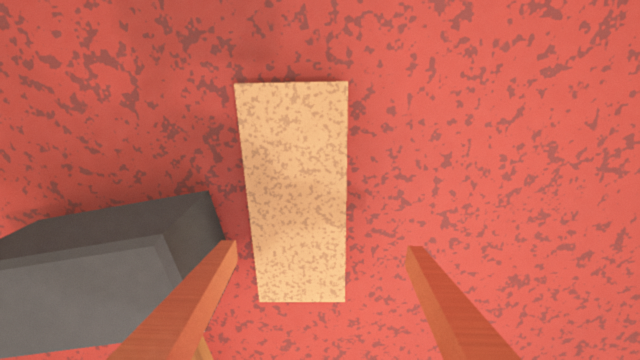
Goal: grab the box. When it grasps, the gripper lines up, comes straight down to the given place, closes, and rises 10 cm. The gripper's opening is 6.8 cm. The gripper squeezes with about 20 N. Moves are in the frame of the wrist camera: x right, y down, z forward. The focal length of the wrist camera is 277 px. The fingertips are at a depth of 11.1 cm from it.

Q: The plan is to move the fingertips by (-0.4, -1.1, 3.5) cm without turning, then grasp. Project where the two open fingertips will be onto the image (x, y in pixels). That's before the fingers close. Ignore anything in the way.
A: (248, 211) and (377, 215)

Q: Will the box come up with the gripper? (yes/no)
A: yes
